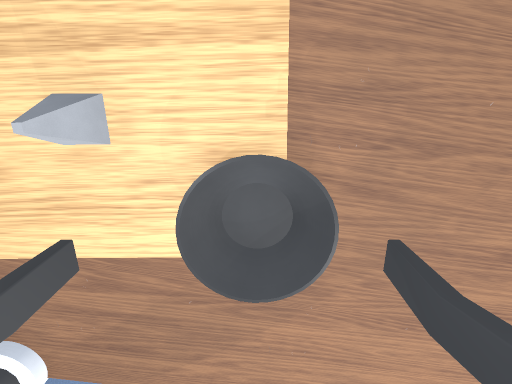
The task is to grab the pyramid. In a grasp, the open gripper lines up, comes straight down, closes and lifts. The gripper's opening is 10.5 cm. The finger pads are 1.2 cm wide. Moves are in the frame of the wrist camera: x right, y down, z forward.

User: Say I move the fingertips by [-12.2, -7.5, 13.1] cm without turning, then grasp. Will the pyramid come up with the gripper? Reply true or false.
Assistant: true

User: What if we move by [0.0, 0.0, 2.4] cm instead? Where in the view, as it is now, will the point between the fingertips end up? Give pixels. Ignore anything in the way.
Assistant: [234, 243]
